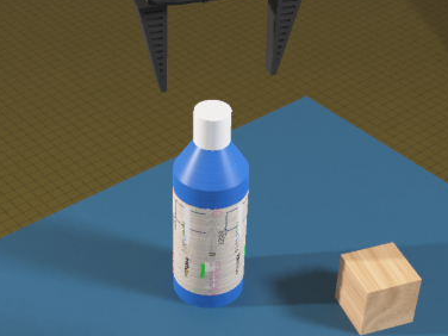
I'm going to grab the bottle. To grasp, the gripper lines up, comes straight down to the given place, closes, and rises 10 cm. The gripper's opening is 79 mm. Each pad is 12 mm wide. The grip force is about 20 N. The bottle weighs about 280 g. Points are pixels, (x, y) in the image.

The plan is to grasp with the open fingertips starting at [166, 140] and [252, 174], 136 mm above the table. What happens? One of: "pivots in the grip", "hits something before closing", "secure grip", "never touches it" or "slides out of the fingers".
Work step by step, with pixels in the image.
Way in: clear.
The fingers overlap it by 41 mm from their tips.
Width at the pads: 43 mm
Once gripped, the pads press on it about 30° from head-on.
Weight: about 280 g
Center of mass: [209, 217], 3 mm horizontally from the middle of where it's gripped
The pads can hold that.
Answer: secure grip
